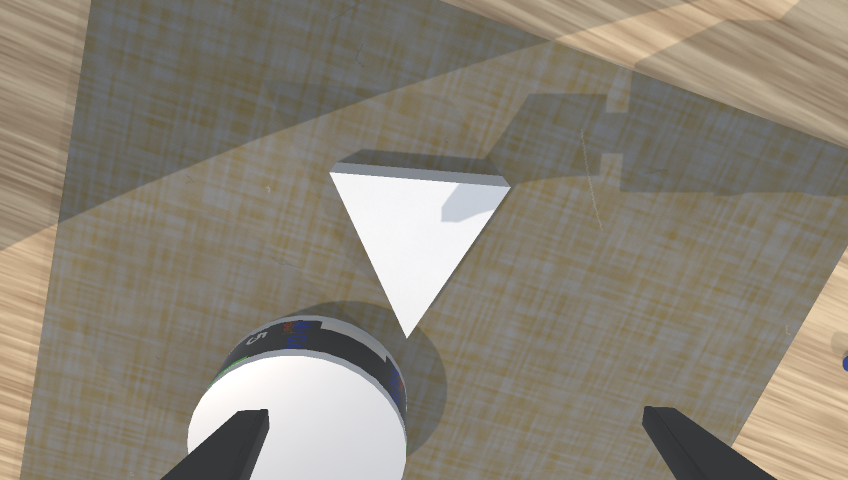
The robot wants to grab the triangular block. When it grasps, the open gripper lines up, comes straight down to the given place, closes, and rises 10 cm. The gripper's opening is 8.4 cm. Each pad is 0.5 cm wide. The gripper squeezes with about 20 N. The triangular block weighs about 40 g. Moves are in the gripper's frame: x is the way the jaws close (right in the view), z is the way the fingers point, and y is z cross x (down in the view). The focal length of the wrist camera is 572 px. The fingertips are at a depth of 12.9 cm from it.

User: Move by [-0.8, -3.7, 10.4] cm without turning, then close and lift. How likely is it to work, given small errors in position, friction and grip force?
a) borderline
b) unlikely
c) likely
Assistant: a

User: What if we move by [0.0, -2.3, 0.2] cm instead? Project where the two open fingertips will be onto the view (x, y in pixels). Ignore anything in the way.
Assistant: [263, 320] and [650, 318]

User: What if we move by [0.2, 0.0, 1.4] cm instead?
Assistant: [291, 382] and [628, 380]

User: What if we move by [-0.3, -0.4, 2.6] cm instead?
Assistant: [278, 346] and [595, 345]

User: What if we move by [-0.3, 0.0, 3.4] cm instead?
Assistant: [289, 344] and [586, 342]

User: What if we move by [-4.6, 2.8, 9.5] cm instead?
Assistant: [214, 336] and [427, 335]

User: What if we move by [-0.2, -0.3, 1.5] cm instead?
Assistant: [273, 369] and [610, 367]
